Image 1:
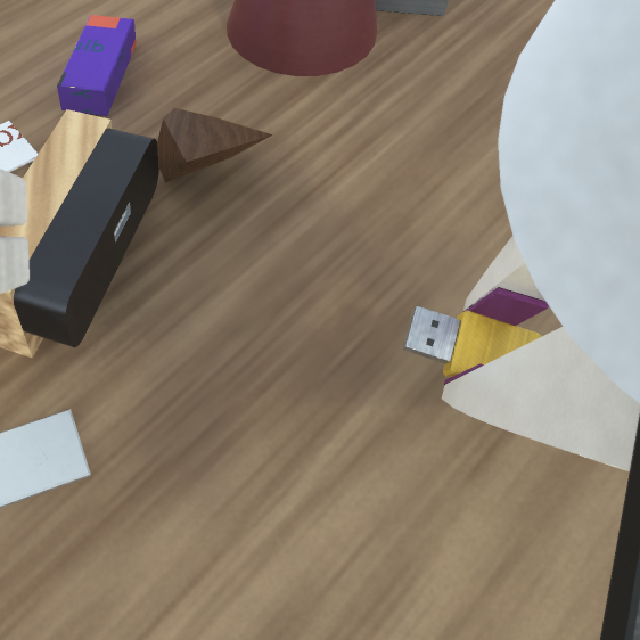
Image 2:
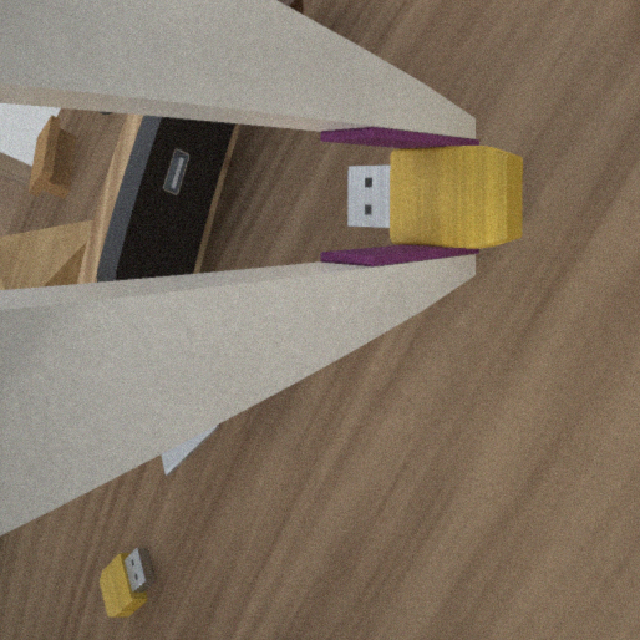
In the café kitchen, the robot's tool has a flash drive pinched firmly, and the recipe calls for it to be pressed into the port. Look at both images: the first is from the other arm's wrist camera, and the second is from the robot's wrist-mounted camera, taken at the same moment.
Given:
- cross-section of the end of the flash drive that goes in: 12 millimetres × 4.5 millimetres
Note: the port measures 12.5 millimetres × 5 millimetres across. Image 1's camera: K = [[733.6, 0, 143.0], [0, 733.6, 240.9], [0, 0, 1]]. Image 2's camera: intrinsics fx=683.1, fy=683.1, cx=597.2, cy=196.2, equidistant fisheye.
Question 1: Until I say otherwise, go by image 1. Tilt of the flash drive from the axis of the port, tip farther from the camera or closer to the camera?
Closer

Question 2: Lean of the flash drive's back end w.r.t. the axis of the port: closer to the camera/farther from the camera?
Farther

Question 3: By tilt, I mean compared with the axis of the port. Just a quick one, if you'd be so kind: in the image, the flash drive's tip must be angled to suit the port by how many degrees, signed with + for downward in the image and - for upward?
+3°

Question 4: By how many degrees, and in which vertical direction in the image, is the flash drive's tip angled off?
3° up

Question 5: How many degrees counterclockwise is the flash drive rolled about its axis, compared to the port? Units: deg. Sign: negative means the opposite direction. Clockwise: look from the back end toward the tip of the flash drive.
+20

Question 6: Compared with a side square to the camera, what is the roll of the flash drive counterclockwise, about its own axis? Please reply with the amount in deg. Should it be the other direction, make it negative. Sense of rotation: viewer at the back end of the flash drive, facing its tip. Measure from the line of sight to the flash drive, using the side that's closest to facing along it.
-15

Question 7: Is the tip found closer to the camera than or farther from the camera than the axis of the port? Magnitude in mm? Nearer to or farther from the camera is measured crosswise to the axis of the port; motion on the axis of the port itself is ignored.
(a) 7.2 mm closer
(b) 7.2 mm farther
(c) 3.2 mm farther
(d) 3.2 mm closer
a

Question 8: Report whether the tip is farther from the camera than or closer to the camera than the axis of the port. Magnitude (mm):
7.2 mm closer

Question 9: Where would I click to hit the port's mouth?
(122, 222)

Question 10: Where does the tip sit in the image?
(409, 327)

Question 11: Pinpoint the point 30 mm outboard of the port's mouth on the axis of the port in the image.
(214, 246)

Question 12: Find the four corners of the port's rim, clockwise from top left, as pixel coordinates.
(129, 202), (130, 212), (115, 242), (114, 231)

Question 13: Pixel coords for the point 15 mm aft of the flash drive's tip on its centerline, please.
(464, 346)

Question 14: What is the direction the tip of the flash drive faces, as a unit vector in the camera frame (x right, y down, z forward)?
[-0.93, -0.31, 0.17]

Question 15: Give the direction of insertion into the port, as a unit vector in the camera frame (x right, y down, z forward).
[-0.93, -0.25, 0.26]

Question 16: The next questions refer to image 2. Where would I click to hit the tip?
(354, 196)

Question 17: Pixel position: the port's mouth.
(176, 171)

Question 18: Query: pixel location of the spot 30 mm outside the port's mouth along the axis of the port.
(225, 165)

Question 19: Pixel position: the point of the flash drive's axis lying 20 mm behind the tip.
(434, 196)

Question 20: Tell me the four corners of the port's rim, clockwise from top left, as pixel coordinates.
(175, 149), (188, 155), (177, 194), (163, 188)

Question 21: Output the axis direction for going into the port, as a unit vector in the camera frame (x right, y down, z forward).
[-0.89, 0.02, 0.46]

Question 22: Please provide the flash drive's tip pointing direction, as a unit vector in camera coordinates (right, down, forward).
[-0.93, -0.01, 0.37]

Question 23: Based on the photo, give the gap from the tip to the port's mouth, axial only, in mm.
88.8

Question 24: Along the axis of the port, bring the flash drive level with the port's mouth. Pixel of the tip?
(162, 203)

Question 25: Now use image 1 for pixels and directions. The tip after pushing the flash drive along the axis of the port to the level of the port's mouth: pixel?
(109, 244)

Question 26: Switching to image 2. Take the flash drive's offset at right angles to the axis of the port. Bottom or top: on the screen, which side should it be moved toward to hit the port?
top

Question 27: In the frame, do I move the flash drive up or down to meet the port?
up

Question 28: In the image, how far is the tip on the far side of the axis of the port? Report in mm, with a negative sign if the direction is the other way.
-5.6

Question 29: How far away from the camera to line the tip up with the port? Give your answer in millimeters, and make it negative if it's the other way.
+5.6
